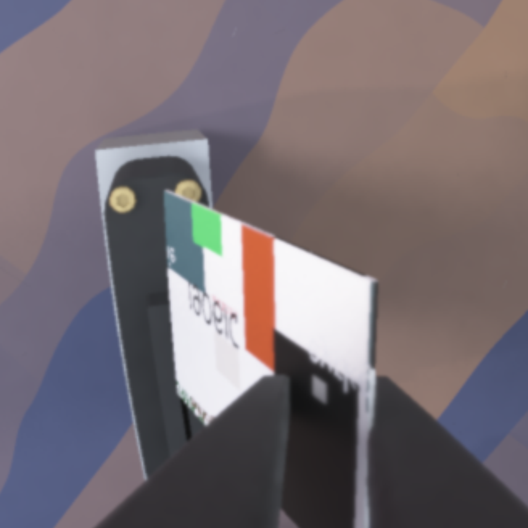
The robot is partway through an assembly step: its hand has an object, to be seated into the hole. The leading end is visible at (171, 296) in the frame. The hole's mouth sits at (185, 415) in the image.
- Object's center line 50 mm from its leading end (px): (258, 370)
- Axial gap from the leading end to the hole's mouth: 3 mm
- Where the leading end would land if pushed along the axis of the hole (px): (170, 292)
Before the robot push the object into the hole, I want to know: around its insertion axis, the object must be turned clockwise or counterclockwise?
Counterclockwise
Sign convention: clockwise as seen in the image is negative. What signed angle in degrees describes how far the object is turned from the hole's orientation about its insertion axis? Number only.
-3
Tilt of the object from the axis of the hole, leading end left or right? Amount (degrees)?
Left, 17°
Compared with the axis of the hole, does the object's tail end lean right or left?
Right
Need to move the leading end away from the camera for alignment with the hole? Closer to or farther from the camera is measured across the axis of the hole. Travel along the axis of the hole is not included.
Yes
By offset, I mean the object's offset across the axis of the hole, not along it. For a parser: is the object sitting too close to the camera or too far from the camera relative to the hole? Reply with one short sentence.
It is too close to the camera.
